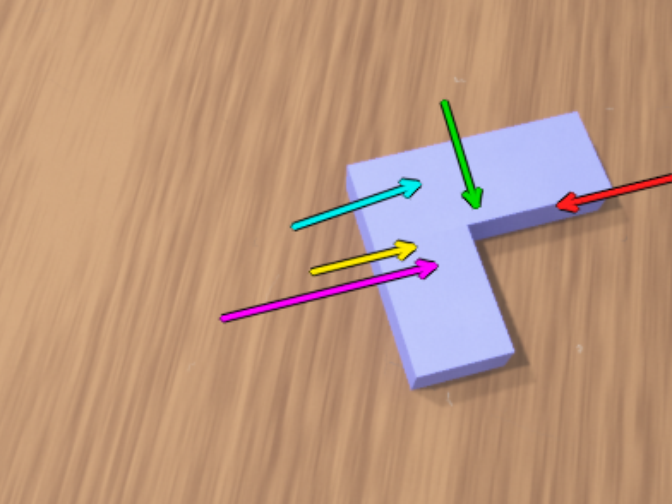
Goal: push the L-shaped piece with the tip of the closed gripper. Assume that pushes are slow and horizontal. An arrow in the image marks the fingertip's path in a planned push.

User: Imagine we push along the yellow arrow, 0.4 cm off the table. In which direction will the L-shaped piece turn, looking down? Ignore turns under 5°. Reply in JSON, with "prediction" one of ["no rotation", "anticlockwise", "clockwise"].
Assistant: {"prediction": "no rotation"}
